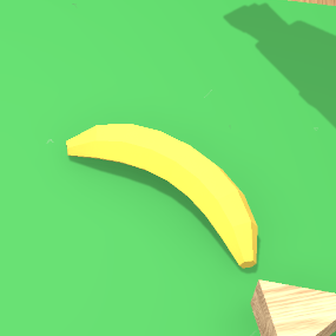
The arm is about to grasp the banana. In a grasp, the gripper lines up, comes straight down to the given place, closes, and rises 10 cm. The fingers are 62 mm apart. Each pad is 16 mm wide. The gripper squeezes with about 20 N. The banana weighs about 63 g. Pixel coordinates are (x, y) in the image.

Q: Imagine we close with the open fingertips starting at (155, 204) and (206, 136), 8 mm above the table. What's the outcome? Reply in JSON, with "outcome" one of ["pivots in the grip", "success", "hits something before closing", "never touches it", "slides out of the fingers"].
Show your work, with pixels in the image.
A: Way in: clear.
The fingers overlap it by 18 mm from their tips.
Width at the pads: 30 mm
Once gripped, the pads press on it about 5° from head-on.
Weight: about 63 g
Center of mass: (175, 173), 6 mm horizontally from the middle of where it's gripped
The pads can hold that.
Answer: {"outcome": "success"}
